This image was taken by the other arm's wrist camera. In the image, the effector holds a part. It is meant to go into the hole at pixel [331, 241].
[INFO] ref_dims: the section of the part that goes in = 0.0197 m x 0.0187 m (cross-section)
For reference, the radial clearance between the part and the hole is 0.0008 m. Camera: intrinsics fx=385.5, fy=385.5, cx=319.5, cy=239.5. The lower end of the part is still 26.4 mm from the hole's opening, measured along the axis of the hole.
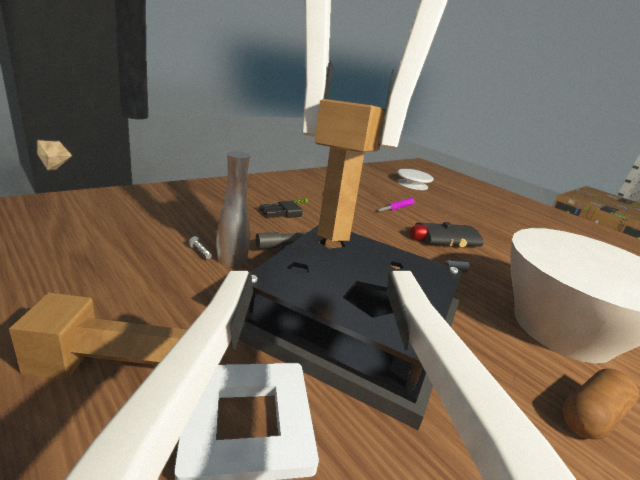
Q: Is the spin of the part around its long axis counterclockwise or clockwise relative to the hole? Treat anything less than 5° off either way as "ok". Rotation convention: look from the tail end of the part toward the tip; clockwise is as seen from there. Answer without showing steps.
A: ok
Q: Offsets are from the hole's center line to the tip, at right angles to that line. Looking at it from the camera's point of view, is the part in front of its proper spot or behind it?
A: front
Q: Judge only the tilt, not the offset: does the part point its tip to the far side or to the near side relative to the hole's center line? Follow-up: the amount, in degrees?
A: 8° to the near side
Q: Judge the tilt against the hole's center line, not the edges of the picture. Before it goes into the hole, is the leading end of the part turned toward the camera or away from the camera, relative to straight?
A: toward
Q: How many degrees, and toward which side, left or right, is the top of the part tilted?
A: 2 degrees, left
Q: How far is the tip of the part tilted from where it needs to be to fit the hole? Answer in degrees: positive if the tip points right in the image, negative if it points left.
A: +2°
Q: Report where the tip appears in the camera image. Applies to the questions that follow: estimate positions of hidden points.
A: (333, 235)
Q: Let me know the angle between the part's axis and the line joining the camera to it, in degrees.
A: 73
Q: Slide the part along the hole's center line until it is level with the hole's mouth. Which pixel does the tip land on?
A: (326, 272)
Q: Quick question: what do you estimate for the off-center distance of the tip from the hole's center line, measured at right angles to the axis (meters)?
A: 0.0451
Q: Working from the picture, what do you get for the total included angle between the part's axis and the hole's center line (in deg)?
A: 8
